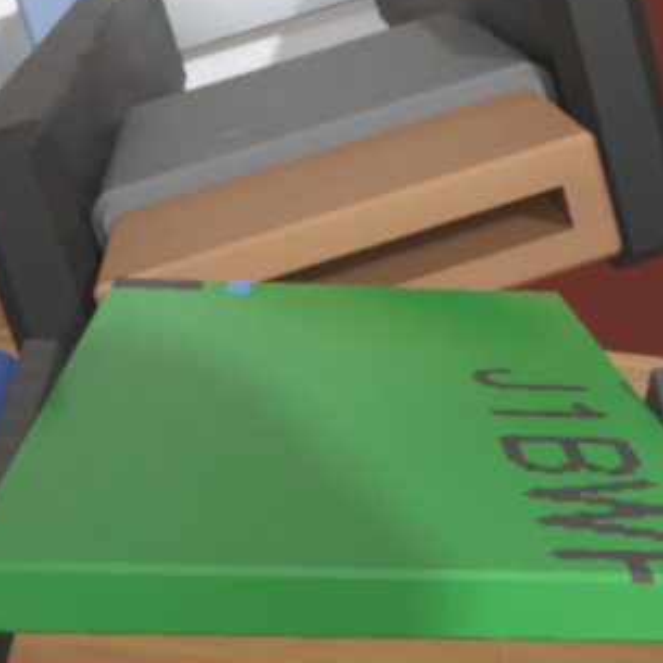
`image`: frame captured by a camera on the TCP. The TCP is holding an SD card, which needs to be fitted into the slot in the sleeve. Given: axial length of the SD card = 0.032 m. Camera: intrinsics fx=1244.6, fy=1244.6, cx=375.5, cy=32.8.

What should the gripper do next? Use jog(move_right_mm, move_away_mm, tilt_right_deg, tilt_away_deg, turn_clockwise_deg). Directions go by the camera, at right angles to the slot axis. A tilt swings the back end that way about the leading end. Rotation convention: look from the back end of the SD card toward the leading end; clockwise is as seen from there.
jog(2.0, -0.1, 2, 6, -20)
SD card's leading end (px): x=338, y=303
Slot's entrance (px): x=365, y=271
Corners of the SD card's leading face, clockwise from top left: x=116, y=276, x=556, y=291, x=554, y=329, x=114, y=314
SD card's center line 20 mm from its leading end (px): x=356, y=445
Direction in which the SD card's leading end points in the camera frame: [-0.07, -0.06, 1.00]
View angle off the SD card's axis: 16°
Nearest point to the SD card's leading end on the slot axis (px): x=371, y=290
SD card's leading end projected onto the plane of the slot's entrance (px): x=332, y=283
